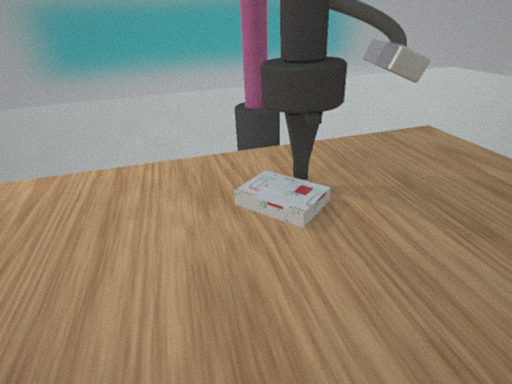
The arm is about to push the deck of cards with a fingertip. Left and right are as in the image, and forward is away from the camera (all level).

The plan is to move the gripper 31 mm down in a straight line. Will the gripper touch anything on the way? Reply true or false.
true
